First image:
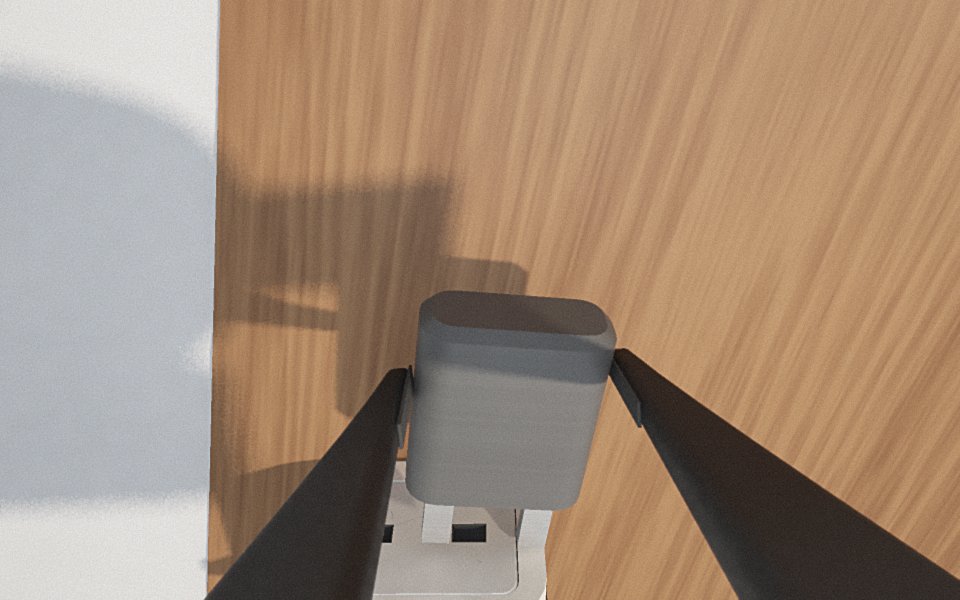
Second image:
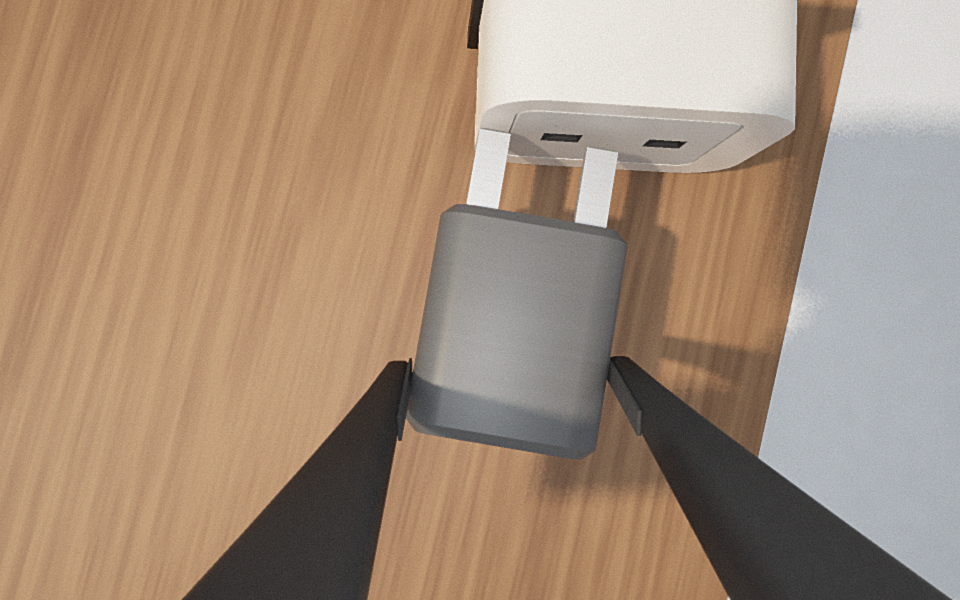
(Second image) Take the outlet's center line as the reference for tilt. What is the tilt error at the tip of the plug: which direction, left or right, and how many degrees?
Right, 7°
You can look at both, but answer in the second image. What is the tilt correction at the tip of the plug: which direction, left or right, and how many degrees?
Left, 7°
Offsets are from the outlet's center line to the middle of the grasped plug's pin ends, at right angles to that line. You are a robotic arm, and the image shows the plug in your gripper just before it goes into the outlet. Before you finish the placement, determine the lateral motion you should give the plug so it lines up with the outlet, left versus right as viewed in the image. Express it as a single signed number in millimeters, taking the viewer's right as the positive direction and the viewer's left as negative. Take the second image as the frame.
+13.3 mm
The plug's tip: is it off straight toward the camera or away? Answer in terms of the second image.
Away, by 2°.
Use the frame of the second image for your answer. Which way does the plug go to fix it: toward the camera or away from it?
Away from the camera, 6.3 mm.
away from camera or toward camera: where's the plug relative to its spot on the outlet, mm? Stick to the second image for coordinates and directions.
toward camera, 6.3 mm
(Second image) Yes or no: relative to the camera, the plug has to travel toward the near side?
No
